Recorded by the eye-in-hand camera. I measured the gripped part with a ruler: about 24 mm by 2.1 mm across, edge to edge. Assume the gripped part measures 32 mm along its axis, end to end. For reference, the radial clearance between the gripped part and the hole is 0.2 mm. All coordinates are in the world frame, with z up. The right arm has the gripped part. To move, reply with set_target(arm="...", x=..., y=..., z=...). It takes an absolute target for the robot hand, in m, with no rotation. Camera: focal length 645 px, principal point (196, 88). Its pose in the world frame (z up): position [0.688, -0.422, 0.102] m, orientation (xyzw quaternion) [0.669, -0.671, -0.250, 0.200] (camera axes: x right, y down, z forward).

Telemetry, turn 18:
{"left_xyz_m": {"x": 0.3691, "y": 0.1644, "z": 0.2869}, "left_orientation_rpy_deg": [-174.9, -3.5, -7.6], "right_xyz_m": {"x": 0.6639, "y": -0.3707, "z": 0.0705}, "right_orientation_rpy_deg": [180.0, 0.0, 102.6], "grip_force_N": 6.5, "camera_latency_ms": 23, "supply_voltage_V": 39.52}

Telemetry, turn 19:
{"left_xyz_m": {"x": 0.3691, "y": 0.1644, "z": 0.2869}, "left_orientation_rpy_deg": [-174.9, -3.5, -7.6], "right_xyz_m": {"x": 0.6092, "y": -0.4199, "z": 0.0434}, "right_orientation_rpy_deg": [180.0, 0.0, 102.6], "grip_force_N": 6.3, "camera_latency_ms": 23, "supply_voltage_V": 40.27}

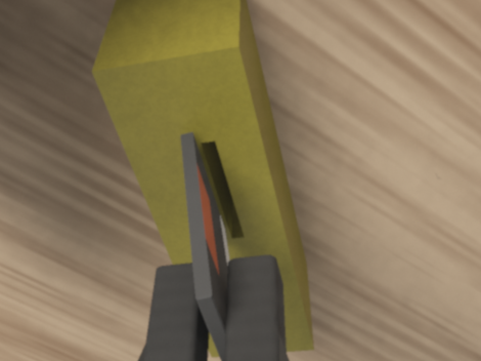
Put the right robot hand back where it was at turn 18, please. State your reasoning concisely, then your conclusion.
Now at {"x": 0.6092, "y": -0.4199, "z": 0.0434}
Move by {"x": 0.0547, "y": 0.0492, "z": 0.0271}
x: 0.6092 + 0.0547 = 0.6639
y: -0.4199 + 0.0492 = -0.3707
z: 0.0434 + 0.0271 = 0.0705
Answer: set_target(arm="right", x=0.6639, y=-0.3707, z=0.0705)
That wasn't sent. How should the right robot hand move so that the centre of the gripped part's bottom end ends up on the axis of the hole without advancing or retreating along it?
set_target(arm="right", x=0.6069, y=-0.4234, z=0.0434)
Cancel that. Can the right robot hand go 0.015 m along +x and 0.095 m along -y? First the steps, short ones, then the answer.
Now at {"x": 0.6092, "y": -0.4199, "z": 0.0434}
Move by {"x": 0.0150, "y": -0.0950, "z": 0.0000}
x: 0.6092 + 0.0150 = 0.6242
y: -0.4199 - 0.0950 = -0.5149
z: 0.0434 + 0.0000 = 0.0434
Answer: set_target(arm="right", x=0.6242, y=-0.5149, z=0.0434)
